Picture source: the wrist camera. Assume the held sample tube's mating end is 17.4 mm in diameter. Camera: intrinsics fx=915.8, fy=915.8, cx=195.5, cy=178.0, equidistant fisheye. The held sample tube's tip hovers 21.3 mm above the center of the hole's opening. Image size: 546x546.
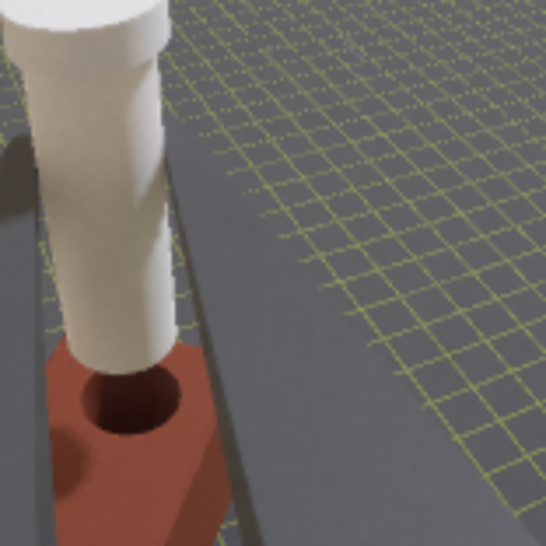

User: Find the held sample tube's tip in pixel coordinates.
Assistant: (122,338)
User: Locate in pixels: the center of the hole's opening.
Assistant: (130,396)
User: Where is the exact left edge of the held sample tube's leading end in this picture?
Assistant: (73,344)
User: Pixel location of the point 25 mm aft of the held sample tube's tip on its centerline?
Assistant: (106,214)
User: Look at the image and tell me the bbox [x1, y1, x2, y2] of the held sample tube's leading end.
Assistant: [73, 305, 171, 374]
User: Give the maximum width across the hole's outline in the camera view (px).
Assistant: 101
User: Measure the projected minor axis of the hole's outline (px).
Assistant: 75
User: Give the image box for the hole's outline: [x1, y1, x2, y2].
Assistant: [80, 359, 181, 435]
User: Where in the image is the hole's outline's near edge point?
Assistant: (136,434)
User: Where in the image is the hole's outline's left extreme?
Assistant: (80,402)
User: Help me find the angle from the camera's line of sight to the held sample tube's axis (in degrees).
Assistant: 45
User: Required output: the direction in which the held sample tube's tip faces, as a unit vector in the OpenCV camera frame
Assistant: [0.04, 0.82, 0.58]
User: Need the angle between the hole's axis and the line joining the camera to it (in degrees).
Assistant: 42
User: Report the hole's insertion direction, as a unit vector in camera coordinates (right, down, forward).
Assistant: [0.04, 0.82, 0.58]
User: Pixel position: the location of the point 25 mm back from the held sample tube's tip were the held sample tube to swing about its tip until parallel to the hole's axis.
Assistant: (106,214)
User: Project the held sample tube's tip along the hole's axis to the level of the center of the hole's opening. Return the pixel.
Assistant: (133,422)
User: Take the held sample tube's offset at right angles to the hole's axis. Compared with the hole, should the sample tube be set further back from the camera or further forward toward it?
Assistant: Further back
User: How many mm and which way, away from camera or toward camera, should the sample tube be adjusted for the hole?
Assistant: 6.4 mm away from the camera.
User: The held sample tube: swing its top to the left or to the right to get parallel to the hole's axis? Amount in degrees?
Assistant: 0°
